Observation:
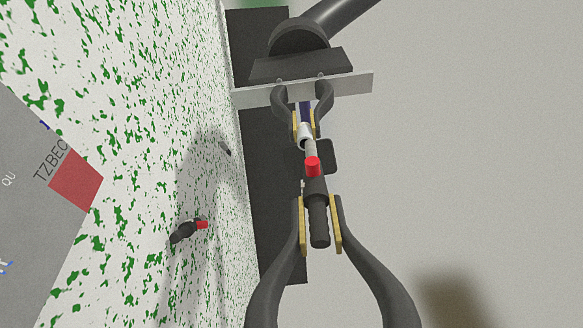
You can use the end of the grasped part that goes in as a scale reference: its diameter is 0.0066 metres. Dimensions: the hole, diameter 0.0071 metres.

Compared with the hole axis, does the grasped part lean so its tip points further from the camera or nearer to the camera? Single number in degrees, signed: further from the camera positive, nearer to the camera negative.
-12
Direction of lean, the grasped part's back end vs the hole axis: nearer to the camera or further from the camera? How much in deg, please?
Further, 12 deg
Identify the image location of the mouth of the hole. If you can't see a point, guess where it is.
[305, 143]
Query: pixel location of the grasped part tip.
[310, 143]
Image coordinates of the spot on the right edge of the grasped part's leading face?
[315, 142]
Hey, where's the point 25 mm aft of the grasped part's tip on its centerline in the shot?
[313, 172]
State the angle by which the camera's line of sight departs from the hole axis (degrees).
26 deg
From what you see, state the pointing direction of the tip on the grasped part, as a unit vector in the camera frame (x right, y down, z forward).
[0.00, -0.69, 0.73]
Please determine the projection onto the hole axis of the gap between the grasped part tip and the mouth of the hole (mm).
0.8 mm
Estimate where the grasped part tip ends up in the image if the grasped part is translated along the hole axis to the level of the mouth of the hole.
[310, 142]
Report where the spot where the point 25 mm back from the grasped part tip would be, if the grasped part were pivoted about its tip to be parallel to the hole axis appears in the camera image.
[312, 164]
